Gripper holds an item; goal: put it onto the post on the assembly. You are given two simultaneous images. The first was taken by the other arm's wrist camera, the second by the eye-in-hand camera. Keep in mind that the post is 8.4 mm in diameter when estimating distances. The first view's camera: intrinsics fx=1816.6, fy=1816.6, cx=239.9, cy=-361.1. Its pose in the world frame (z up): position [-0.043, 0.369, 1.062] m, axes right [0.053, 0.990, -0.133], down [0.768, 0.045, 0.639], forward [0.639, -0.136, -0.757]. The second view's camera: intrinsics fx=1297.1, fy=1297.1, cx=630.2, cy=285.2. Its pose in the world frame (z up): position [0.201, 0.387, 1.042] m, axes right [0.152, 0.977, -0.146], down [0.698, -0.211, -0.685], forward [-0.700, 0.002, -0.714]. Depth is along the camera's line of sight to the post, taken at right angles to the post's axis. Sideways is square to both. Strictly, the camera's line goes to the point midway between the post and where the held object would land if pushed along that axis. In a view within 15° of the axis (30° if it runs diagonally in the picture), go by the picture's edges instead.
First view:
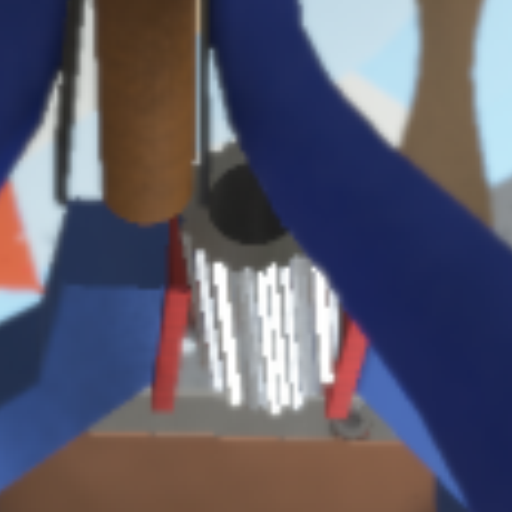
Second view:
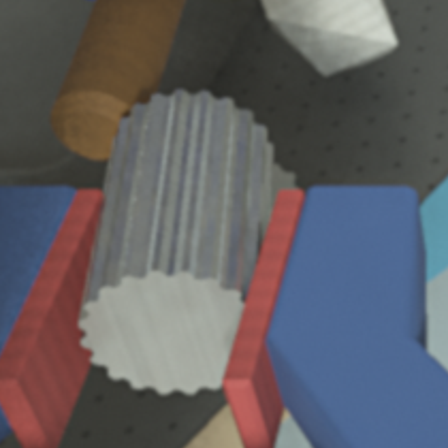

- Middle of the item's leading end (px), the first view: [255, 202]
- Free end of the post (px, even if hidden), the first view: [147, 191]
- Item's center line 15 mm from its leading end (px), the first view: [264, 293]
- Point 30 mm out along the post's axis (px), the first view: [149, 367]
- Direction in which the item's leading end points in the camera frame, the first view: [-0.07, -0.77, -0.63]
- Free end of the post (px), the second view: [93, 135]
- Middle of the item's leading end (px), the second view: [194, 152]
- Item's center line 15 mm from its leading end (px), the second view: [182, 260]
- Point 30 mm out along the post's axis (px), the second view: [9, 372]
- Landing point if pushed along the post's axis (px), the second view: [199, 135]
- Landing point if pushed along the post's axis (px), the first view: [256, 186]
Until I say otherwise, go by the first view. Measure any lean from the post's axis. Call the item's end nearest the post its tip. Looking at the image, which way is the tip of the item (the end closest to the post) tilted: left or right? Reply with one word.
left
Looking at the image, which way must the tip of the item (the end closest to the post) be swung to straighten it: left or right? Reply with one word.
right
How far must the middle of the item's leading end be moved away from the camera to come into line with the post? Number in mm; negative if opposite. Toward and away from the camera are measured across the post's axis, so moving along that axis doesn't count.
-0.7
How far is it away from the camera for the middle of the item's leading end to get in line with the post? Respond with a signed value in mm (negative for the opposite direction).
-0.7
